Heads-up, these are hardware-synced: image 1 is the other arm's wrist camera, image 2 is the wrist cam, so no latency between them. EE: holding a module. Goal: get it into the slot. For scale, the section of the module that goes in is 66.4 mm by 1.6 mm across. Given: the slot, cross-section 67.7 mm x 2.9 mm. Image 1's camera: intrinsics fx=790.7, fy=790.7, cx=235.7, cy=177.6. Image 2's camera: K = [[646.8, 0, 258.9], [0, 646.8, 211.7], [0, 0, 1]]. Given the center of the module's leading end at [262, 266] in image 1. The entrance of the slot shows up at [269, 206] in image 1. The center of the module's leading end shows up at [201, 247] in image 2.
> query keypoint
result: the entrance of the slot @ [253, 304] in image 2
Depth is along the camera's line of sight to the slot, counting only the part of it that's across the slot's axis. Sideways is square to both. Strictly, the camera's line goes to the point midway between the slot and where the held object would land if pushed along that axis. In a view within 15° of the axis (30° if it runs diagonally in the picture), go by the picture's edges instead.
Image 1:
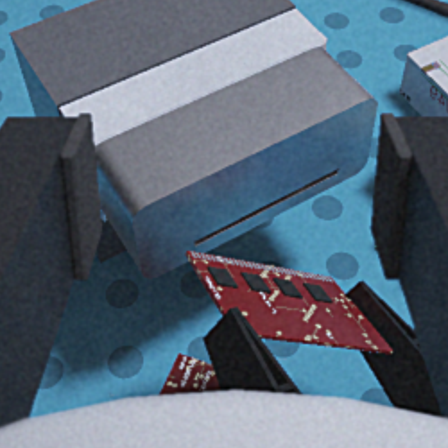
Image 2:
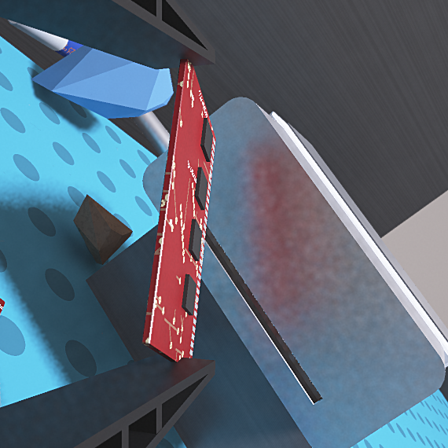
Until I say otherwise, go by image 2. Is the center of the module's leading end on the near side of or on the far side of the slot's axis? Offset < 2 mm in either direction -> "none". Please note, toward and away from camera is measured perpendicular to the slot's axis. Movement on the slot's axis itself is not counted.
Far side
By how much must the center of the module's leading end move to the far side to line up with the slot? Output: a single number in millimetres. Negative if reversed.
-7
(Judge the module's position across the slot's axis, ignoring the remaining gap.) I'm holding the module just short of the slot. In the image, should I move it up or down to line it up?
down
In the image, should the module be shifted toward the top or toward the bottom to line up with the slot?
Toward the bottom
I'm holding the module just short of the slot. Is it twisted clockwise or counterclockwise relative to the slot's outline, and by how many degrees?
Clockwise, 37 degrees.
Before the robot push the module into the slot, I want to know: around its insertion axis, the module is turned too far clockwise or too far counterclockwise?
Too far clockwise
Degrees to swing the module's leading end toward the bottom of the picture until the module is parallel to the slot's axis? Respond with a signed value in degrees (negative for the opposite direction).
-15
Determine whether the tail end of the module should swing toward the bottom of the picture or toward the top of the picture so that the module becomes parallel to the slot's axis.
Down
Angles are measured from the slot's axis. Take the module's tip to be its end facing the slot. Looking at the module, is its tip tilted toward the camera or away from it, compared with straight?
away
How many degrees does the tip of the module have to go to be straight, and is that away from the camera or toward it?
12°, toward the camera
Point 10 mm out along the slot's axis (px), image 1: [283, 223]
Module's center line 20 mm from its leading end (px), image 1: [286, 298]
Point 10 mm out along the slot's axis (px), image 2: [244, 307]
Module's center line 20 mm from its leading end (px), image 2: [188, 223]
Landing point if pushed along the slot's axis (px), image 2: [228, 249]
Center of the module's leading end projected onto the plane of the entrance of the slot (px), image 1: [229, 221]
